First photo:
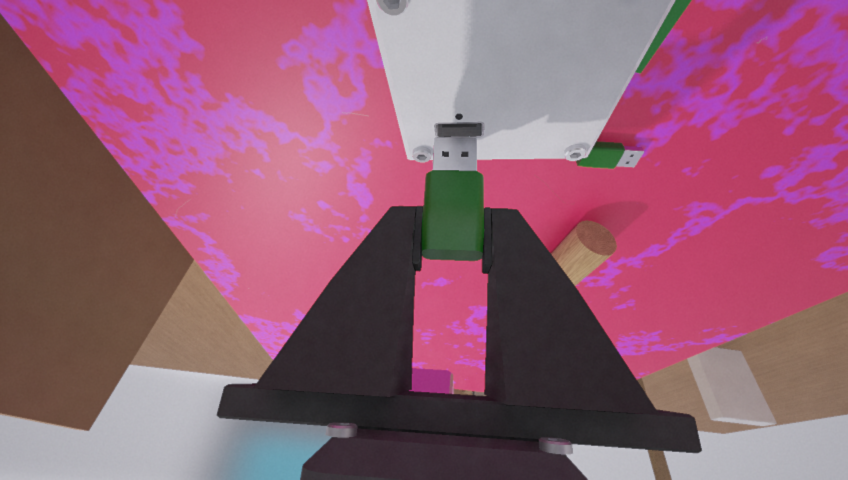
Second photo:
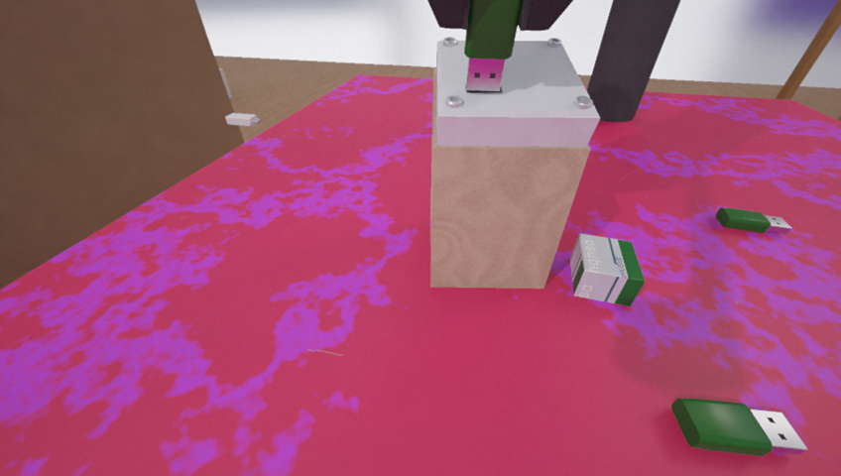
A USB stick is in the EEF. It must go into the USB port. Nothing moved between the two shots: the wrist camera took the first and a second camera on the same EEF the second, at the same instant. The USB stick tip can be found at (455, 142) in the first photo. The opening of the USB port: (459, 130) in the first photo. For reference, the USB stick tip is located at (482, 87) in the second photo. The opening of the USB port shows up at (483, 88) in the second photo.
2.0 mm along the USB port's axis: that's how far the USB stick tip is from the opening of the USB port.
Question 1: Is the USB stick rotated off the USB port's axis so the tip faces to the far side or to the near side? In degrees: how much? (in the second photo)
0°
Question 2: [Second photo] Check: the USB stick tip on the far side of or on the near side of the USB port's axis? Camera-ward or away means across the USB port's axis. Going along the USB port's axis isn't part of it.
near side
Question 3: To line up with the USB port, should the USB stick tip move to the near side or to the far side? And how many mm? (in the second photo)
3 mm to the far side
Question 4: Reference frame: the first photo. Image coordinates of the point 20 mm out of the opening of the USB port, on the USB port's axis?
(457, 192)
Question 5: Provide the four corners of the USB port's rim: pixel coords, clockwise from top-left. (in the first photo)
(435, 124), (482, 122), (481, 136), (437, 136)
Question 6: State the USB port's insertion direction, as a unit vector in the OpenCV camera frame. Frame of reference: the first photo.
[0.06, -0.92, 0.38]
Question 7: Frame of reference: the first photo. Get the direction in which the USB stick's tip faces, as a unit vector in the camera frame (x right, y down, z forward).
[0.06, -0.92, 0.38]
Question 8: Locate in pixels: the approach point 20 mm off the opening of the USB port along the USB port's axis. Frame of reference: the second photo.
(492, 29)
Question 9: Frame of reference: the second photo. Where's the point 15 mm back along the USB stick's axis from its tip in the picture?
(488, 43)
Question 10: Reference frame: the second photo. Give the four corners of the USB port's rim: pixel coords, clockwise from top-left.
(466, 84), (500, 85), (501, 92), (467, 92)
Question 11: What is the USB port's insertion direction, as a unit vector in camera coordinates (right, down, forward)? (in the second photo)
[0.00, 0.59, 0.81]
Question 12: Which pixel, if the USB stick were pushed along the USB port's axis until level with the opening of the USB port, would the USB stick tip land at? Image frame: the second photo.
(481, 92)
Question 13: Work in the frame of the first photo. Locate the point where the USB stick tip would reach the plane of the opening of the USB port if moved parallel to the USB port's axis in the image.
(455, 136)
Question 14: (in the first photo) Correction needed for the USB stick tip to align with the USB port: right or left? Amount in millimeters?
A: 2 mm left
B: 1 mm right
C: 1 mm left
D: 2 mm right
B
